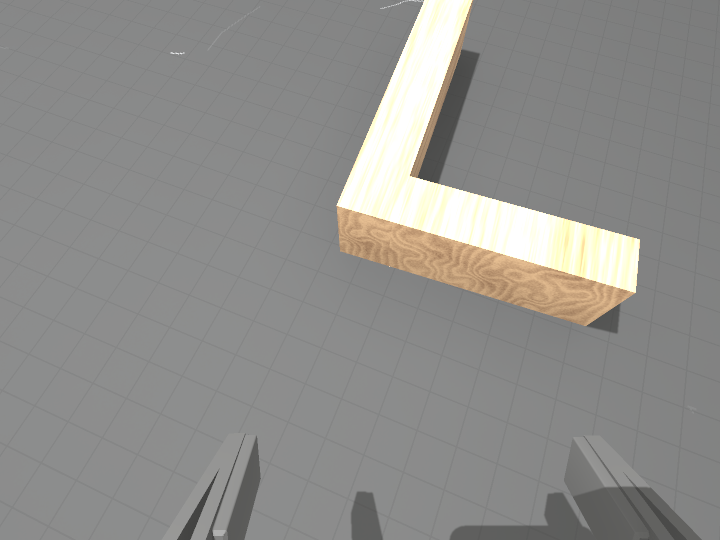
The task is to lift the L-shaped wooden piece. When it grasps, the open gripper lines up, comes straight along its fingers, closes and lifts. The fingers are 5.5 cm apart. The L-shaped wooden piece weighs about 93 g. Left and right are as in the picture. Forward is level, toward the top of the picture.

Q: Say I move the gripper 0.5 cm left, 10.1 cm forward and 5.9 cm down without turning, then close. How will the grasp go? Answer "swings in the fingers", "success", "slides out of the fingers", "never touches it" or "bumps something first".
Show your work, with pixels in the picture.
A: Open fingertips: (302, 187) and (441, 188)
Their height above the table: 2.2 cm
Way in: a finger hits the L-shaped wooden piece at (457, 212).
Answer: bumps something first
